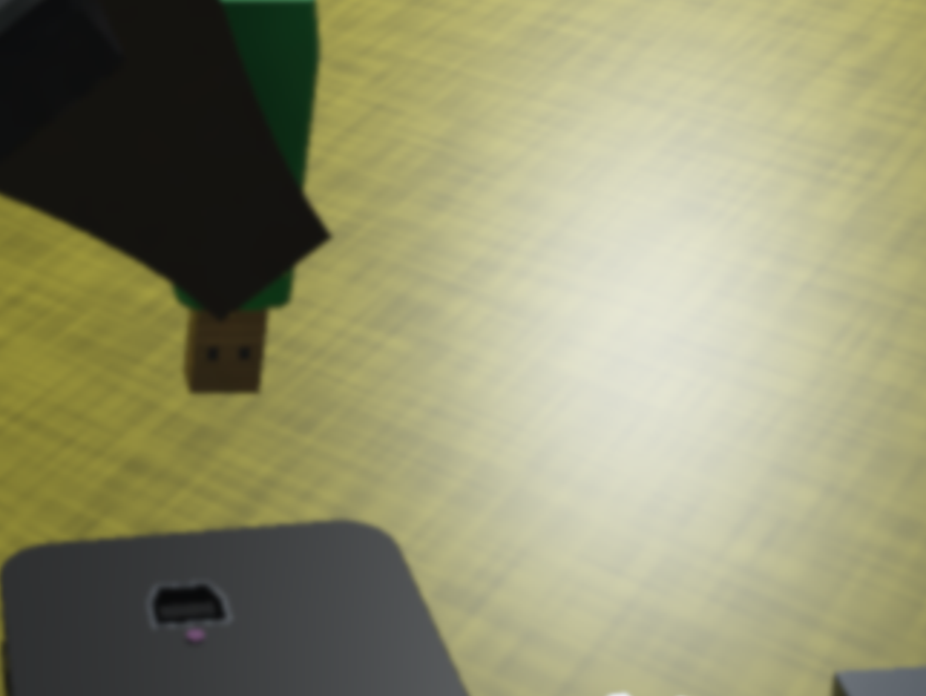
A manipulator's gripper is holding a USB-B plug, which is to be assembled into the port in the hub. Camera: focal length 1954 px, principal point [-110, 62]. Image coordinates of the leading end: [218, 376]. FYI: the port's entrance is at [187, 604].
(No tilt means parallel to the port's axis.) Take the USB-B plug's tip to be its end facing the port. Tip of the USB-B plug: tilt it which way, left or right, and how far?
7° to the right
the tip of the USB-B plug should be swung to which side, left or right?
right
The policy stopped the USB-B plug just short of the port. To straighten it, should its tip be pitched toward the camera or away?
Its tip should be pitched toward the camera.
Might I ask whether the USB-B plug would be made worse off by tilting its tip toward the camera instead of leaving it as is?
No
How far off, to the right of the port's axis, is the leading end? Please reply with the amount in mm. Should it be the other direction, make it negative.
5
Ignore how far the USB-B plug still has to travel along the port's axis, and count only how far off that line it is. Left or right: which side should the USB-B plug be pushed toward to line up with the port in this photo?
left
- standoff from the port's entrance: 30 mm
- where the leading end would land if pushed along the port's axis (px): [228, 601]
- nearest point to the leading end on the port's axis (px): [175, 379]
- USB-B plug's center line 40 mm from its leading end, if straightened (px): [204, 43]
